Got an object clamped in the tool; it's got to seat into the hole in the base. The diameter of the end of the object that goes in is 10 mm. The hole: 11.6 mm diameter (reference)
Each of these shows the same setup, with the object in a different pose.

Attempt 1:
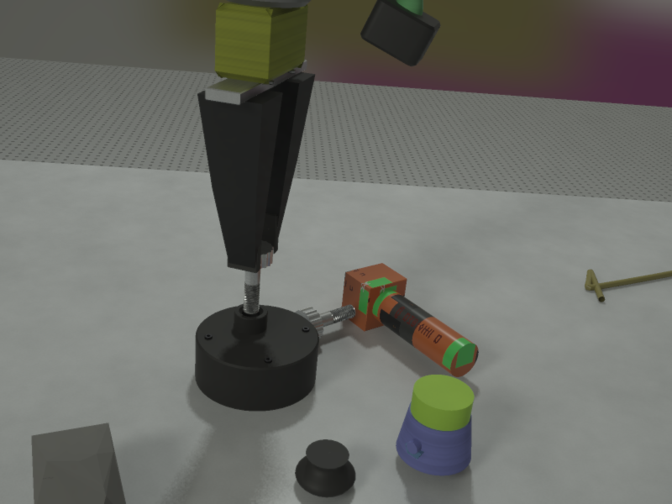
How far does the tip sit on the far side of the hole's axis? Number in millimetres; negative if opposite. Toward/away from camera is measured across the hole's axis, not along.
0
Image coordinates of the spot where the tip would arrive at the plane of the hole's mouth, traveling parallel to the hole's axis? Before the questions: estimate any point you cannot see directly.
(251, 310)

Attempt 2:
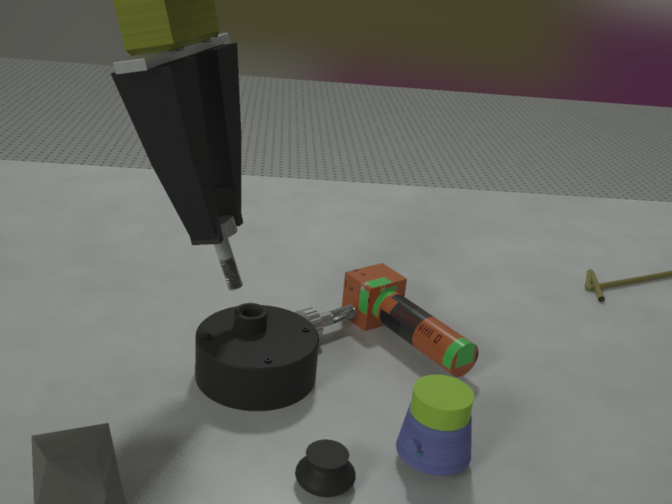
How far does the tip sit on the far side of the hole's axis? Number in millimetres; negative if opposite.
6
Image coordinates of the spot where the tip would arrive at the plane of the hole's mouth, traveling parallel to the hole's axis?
(235, 305)
